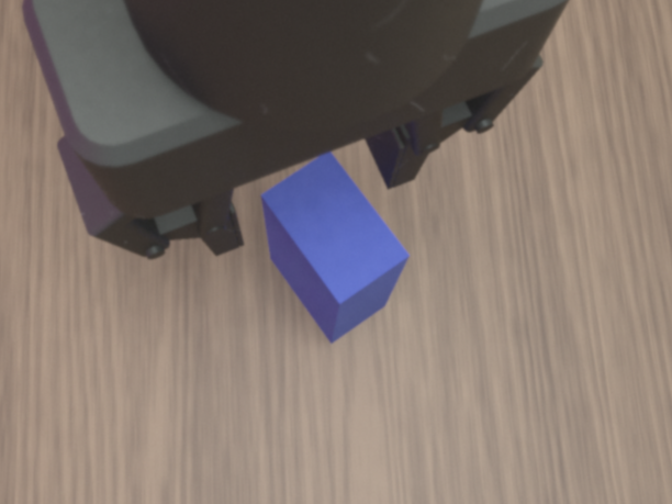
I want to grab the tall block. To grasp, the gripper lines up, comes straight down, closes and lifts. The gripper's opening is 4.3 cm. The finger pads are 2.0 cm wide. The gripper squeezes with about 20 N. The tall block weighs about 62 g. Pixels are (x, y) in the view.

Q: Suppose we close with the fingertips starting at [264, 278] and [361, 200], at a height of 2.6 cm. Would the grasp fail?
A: No.
